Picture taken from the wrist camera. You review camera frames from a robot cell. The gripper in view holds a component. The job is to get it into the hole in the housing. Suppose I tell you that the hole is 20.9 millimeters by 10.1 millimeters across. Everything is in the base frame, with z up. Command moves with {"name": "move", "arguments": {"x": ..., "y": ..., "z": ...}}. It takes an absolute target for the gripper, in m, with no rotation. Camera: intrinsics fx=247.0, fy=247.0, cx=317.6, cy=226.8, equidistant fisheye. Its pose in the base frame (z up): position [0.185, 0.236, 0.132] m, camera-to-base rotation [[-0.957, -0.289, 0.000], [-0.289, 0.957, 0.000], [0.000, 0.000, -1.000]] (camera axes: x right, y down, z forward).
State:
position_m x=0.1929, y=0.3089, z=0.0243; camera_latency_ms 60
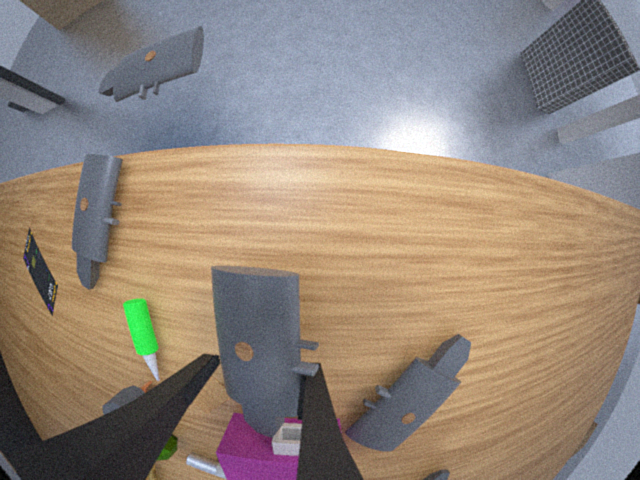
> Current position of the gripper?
x=0.1929, y=0.3089, z=0.0243
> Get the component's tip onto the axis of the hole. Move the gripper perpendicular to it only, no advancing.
{"name": "move", "arguments": {"x": 0.1754, "y": 0.3036, "z": 0.0216}}
